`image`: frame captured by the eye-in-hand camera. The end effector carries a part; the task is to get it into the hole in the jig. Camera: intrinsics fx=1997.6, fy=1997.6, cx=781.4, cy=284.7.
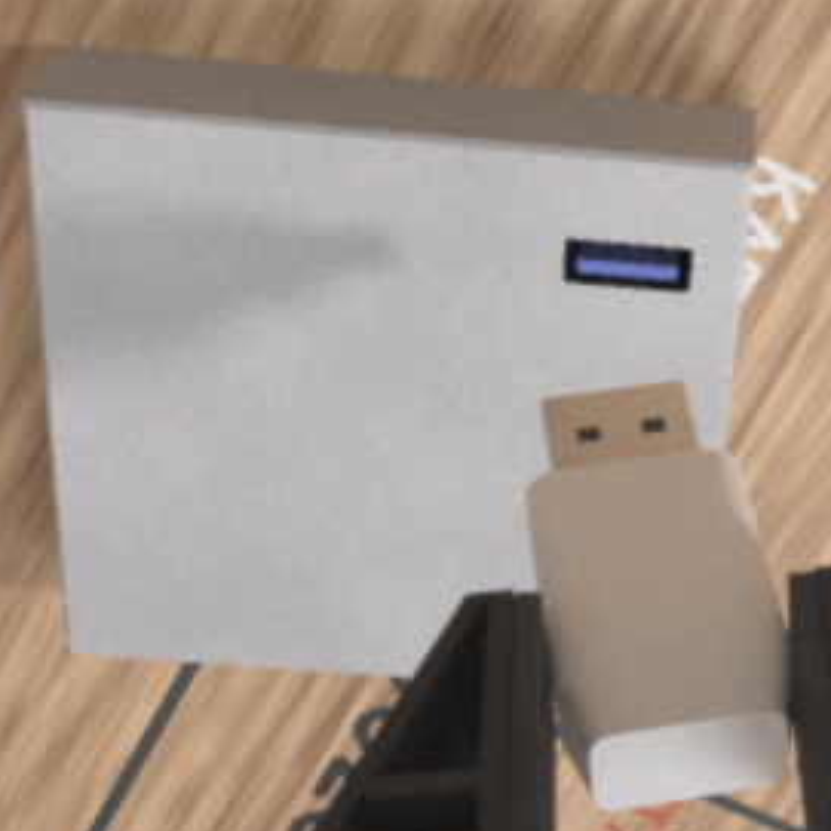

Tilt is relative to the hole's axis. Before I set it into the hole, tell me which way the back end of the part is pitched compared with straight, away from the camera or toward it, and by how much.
Away from the camera by 5°

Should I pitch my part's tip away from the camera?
Yes.

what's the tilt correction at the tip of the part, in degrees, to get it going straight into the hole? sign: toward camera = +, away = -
-5°

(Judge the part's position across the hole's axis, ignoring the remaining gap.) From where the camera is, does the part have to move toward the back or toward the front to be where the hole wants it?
back

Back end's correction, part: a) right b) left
b

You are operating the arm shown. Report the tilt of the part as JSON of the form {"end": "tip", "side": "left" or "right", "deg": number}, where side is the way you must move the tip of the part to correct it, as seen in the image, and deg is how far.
{"end": "tip", "side": "right", "deg": 11}

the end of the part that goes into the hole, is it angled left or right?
left

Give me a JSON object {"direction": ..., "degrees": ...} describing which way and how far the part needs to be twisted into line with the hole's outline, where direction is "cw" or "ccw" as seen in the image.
{"direction": "cw", "degrees": 8}

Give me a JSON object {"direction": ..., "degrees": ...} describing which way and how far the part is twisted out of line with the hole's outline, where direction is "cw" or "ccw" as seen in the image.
{"direction": "ccw", "degrees": 8}

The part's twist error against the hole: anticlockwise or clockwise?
The twist error is anticlockwise.
